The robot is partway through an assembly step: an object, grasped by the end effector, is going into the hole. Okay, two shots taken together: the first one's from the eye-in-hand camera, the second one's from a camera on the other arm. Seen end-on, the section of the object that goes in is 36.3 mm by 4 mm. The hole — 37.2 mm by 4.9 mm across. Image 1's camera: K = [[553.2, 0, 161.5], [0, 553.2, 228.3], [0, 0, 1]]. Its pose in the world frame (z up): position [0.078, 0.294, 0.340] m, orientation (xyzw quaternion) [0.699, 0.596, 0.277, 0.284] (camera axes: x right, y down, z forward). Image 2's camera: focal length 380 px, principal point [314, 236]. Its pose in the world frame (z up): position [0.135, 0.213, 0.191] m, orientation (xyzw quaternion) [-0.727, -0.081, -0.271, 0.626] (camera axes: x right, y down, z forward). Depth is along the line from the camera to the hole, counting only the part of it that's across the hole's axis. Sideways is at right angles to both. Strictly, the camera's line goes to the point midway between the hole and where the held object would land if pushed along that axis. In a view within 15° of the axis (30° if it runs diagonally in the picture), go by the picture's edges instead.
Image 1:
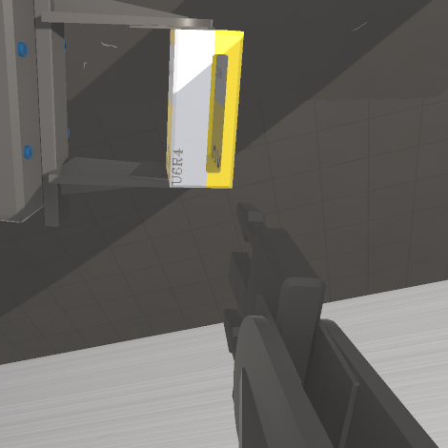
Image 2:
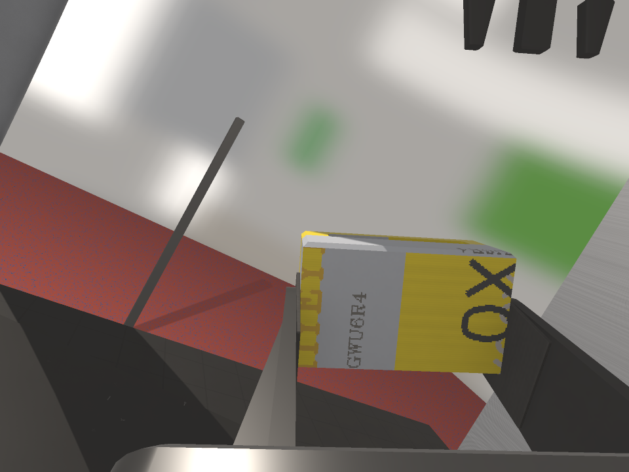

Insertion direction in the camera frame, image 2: [-0.06, 0.99, 0.14]
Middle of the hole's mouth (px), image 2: [398, 238]

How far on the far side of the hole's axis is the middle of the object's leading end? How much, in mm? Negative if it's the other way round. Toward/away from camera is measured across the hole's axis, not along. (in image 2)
12.5
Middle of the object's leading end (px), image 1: [237, 264]
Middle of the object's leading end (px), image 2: [530, 51]

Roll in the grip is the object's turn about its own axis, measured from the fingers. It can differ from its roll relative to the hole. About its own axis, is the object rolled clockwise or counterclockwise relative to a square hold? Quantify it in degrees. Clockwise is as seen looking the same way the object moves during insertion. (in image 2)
0°
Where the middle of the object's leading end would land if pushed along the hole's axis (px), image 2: [504, 244]

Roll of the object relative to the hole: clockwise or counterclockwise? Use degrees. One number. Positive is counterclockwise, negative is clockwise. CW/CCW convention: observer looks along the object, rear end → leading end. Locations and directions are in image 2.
-3
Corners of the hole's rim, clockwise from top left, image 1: [212, 54], [228, 54], [220, 173], [205, 172]
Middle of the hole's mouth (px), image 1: [216, 115]
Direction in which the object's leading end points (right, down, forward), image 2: [-0.07, 0.99, 0.14]
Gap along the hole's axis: 49.3 mm
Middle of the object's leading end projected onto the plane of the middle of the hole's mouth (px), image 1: [213, 204]
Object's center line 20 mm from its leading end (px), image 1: [252, 302]
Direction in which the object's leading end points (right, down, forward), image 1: [-0.03, -0.35, 0.94]
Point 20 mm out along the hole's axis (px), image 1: [225, 126]
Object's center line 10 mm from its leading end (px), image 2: [536, 8]
